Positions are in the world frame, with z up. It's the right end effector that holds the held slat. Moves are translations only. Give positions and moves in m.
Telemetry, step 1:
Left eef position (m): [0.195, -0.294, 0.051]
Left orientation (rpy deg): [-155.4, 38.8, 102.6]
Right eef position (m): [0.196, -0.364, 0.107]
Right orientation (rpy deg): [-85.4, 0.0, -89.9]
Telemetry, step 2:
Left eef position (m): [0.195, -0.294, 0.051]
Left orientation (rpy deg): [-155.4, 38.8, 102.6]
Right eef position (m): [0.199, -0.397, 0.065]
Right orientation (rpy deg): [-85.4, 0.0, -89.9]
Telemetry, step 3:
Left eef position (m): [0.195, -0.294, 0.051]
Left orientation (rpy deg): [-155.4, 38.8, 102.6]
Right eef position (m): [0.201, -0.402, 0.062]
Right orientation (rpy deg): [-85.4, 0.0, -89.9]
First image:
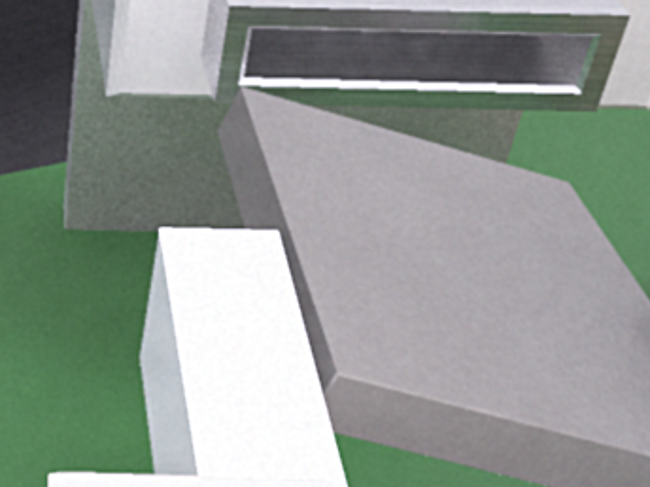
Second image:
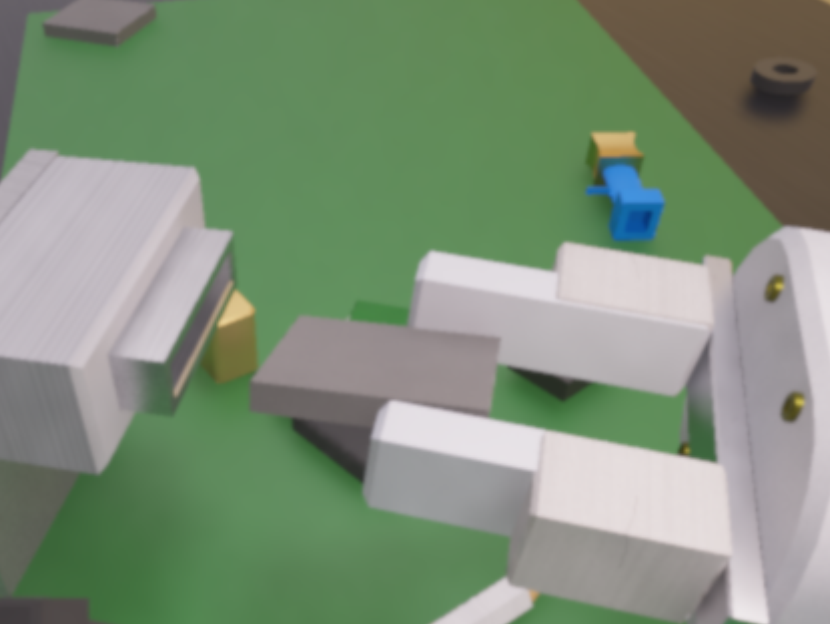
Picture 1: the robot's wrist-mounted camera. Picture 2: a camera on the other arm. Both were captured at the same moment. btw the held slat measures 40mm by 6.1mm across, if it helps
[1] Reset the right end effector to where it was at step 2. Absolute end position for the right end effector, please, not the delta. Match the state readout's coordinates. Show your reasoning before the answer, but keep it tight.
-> Now at [0.201, -0.402, 0.062]
Move by [-0.002, 0.005, 0.003]
x: 0.201 - 0.002 = 0.199
y: -0.402 + 0.005 = -0.397
z: 0.062 + 0.003 = 0.065
Answer: [0.199, -0.397, 0.065]
